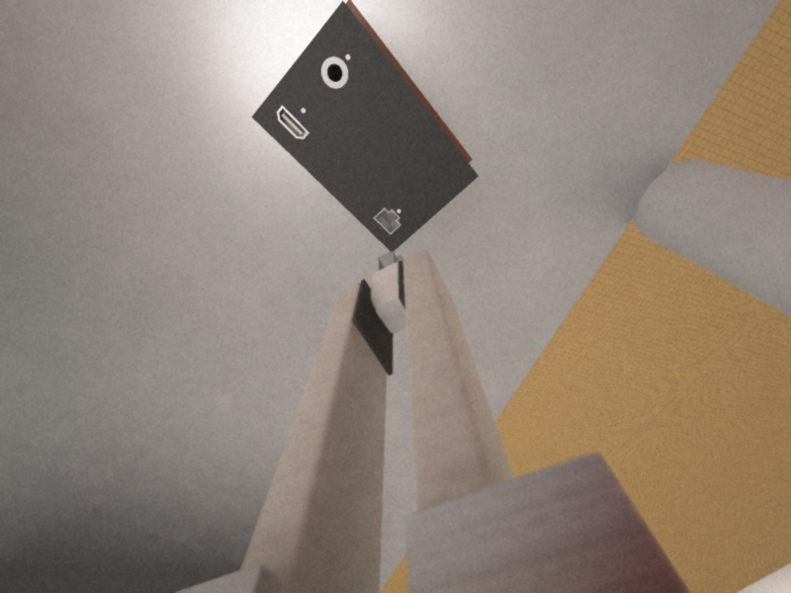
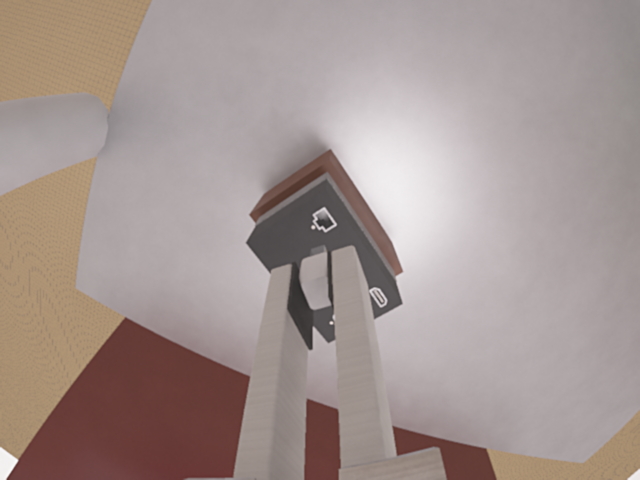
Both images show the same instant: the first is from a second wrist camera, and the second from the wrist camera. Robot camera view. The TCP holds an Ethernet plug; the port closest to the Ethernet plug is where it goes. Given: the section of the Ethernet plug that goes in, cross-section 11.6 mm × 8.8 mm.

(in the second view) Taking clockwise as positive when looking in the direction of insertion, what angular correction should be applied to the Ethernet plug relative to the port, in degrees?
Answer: -15.0°
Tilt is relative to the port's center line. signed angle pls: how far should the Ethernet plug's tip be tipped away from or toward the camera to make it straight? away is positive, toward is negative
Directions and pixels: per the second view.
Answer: -2.4°
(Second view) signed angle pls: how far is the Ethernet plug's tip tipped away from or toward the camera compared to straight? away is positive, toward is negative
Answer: +2.4°
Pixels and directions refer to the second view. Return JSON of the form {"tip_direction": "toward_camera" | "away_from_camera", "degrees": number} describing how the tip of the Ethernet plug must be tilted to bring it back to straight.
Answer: {"tip_direction": "toward_camera", "degrees": 2.4}
